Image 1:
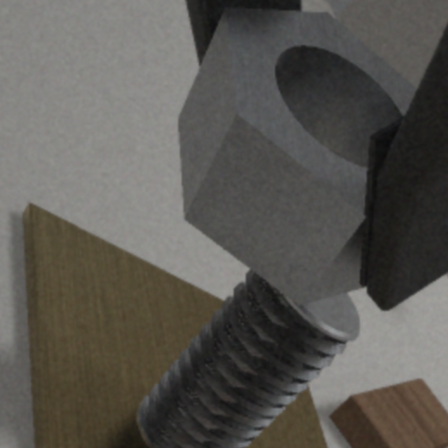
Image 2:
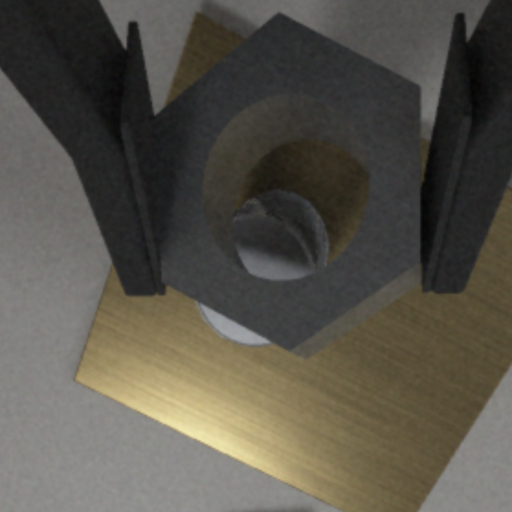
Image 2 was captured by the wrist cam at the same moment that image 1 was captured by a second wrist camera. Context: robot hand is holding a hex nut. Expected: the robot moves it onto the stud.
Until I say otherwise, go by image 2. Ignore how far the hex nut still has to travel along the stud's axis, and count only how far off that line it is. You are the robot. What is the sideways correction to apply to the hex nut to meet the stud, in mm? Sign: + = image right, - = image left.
-9.5 mm
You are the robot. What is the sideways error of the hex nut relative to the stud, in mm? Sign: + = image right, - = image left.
+9.5 mm
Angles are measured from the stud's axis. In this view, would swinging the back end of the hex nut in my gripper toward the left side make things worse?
Yes
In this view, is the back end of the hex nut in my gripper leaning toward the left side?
Yes
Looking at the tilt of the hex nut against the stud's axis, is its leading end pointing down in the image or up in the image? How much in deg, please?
Down, 17°
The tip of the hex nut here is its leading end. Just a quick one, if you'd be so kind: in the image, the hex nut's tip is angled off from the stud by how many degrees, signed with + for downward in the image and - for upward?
+17°
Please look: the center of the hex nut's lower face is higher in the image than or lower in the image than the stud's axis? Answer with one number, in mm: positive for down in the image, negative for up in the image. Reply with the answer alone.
-11.6
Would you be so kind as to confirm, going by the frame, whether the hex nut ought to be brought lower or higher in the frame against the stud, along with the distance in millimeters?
Lower, 11.6 mm
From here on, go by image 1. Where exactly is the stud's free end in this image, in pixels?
[317, 288]
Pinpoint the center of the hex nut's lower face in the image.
[284, 204]
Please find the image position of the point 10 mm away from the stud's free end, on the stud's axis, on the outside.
[353, 249]
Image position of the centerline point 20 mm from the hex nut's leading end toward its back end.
[344, 109]
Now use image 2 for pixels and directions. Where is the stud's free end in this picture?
[253, 283]
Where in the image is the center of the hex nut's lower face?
[303, 220]
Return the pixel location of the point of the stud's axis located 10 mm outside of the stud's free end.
[246, 294]
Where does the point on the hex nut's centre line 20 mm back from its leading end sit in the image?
[284, 190]
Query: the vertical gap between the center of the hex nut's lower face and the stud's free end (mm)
8.6 mm
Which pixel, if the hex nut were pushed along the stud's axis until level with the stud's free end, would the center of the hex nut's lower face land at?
[307, 214]
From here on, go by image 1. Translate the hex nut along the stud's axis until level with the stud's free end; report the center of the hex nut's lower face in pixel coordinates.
[254, 241]
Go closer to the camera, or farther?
Farther.
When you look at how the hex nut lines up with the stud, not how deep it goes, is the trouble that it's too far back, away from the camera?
No
